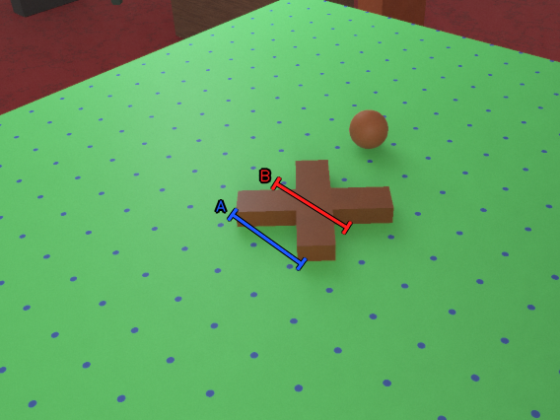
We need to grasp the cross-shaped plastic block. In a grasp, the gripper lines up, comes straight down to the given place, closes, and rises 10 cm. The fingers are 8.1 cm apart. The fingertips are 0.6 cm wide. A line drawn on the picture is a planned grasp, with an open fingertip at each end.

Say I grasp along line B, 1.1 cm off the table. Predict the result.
It's held firmly, and lifts cleanly.
